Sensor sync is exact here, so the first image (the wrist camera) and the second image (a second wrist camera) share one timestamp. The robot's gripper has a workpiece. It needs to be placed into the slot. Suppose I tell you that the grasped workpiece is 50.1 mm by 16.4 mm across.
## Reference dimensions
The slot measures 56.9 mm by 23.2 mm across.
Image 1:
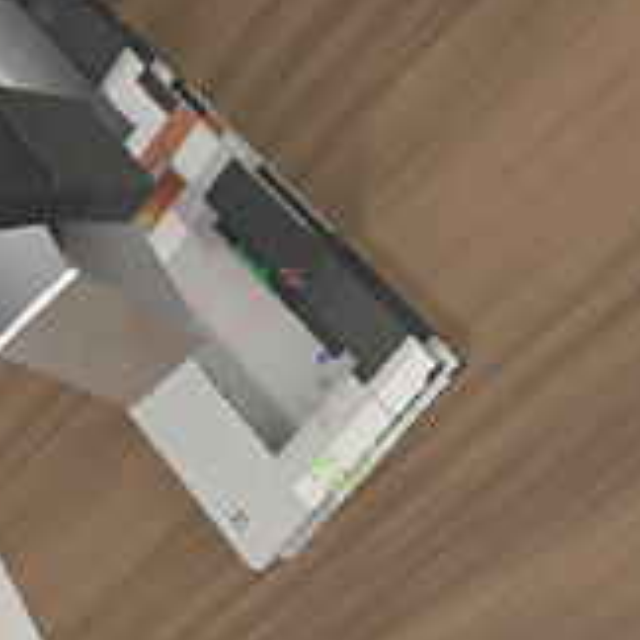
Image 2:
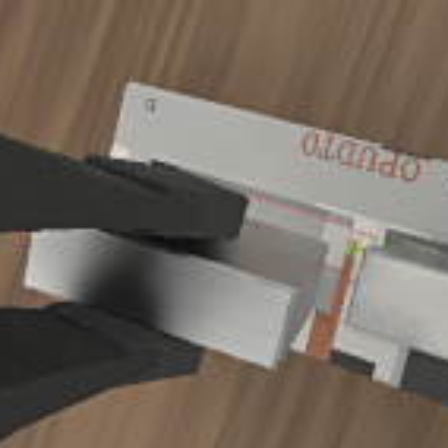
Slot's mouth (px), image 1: (212, 298)
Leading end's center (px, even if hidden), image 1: (113, 267)
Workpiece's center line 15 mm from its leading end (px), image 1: (54, 235)
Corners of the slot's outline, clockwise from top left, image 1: (157, 152), (354, 362), (273, 458), (92, 243)
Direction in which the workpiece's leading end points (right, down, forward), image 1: [0.55, 0.37, 0.75]
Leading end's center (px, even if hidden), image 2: (209, 242)
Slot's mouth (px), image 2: (234, 233)
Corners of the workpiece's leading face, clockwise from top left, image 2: (111, 176), (326, 245), (308, 309), (99, 240)
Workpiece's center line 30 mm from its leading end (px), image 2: (157, 285)
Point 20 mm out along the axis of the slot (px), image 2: (192, 233)
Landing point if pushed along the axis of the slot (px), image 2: (258, 242)
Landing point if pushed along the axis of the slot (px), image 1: (191, 272)
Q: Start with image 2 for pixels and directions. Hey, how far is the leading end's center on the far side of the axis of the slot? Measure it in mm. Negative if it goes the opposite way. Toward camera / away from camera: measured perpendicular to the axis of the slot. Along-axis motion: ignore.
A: -6.3
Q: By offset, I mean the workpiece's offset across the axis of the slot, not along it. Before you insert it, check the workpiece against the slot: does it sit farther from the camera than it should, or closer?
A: Closer
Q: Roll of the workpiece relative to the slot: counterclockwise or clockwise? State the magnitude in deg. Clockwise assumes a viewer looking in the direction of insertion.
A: Clockwise, 4°
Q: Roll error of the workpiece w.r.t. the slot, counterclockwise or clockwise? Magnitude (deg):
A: Clockwise, 4°
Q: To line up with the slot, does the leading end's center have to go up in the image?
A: Yes
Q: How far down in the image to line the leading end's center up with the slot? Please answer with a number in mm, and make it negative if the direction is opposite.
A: -2.0
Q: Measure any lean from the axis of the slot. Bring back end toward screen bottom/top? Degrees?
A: Toward screen top, 15°
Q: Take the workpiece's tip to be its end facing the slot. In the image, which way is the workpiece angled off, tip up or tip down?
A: Tip up
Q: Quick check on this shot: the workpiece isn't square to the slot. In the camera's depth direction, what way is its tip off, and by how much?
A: Away from the camera, 10°
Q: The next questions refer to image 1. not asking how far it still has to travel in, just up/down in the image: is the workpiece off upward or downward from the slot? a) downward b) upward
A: b
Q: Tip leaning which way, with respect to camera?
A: Toward the camera.
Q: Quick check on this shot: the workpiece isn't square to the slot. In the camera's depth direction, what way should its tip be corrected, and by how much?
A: Away from the camera, 3°
